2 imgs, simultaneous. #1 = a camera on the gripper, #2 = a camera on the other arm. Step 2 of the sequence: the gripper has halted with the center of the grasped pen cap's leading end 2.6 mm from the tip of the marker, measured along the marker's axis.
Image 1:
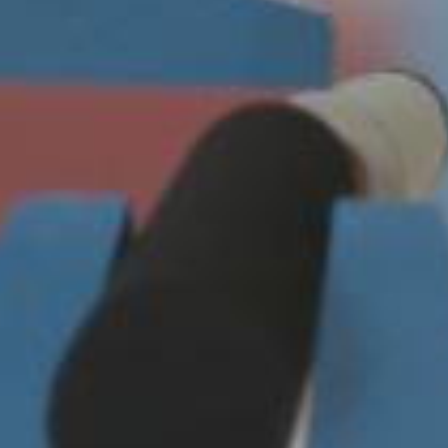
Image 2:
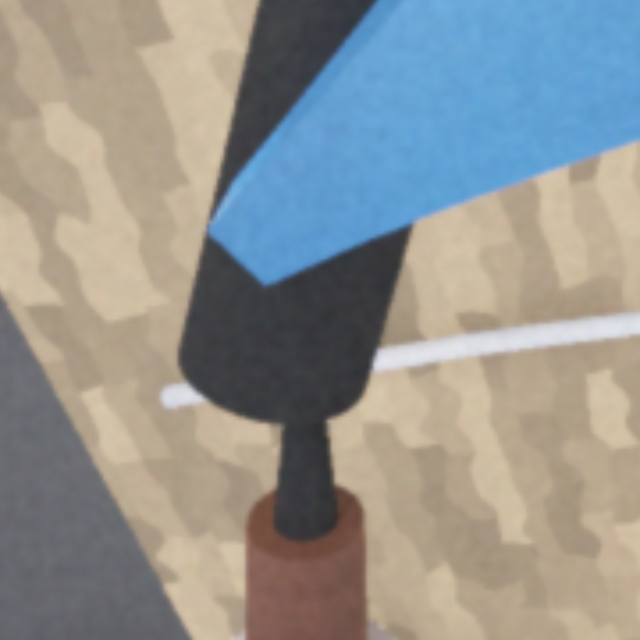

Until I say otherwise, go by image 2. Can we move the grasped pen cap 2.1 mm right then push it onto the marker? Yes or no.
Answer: No. Tilt the grasped pen cap's tail end 13 deg left, pivoting on its leading end. Then make that move, and push it straight on.
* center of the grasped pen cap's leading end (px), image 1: (267, 193)
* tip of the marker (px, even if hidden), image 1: (270, 221)
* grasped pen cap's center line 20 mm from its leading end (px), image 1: (217, 308)
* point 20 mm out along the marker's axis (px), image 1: (217, 259)
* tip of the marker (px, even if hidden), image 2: (304, 402)
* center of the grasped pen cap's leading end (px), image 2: (273, 368)
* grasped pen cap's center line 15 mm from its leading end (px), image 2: (323, 177)
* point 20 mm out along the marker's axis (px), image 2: (302, 141)
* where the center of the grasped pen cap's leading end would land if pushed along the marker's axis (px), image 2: (274, 400)
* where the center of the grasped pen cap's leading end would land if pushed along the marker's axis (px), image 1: (273, 190)
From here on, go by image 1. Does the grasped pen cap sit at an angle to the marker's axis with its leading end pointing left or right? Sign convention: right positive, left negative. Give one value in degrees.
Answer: -2
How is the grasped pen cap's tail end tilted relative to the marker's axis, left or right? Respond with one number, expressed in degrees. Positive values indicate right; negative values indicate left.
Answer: 2
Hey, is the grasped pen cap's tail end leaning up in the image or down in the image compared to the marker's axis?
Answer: down
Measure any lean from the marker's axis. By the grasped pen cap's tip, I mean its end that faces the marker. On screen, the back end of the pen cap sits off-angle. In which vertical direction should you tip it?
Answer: Up
